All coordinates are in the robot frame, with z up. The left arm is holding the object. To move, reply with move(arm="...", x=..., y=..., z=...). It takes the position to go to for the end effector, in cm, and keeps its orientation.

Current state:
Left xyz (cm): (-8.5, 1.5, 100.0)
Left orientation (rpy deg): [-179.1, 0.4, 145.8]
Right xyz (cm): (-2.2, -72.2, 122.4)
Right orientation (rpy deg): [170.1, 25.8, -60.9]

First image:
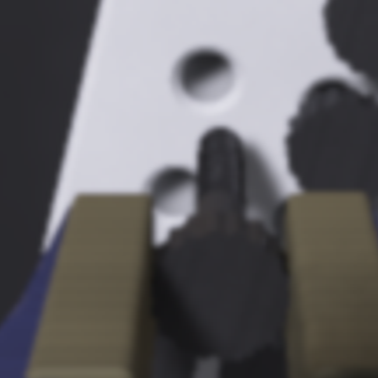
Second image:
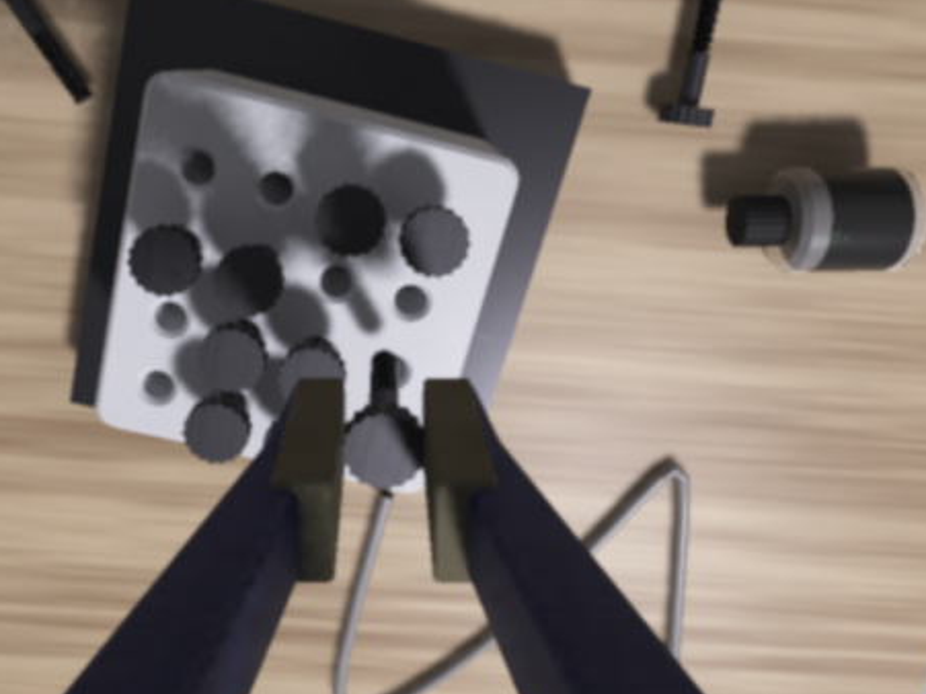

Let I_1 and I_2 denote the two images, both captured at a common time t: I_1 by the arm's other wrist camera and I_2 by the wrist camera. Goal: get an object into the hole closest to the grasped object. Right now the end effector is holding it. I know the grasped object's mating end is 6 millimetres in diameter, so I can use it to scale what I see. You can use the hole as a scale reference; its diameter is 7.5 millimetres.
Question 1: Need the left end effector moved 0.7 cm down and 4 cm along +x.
move(arm="left", x=-4.5, y=1.5, z=99.3)
